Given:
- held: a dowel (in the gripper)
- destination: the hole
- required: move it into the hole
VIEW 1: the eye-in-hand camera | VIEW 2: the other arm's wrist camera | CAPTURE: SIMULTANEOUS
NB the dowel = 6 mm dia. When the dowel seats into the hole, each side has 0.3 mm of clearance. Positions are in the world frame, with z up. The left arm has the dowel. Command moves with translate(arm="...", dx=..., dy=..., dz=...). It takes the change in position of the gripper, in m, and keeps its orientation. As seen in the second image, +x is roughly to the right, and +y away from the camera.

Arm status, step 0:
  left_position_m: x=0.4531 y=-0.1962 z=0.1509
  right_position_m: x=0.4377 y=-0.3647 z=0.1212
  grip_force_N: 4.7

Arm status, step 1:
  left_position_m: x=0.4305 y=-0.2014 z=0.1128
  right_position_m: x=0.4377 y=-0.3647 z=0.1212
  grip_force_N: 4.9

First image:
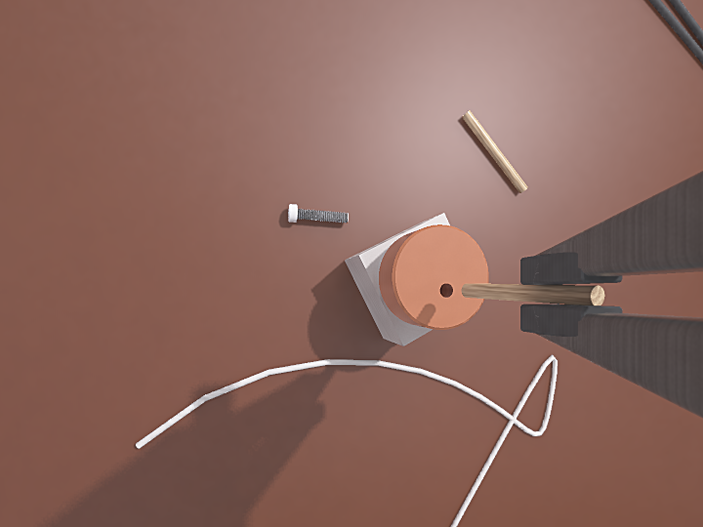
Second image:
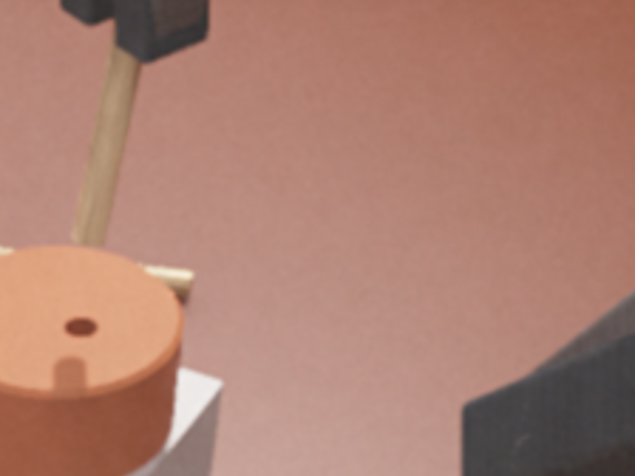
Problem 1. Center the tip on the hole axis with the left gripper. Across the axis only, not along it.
translate(arm="left", dx=-0.0008, dy=-0.0004, dz=0.0000)
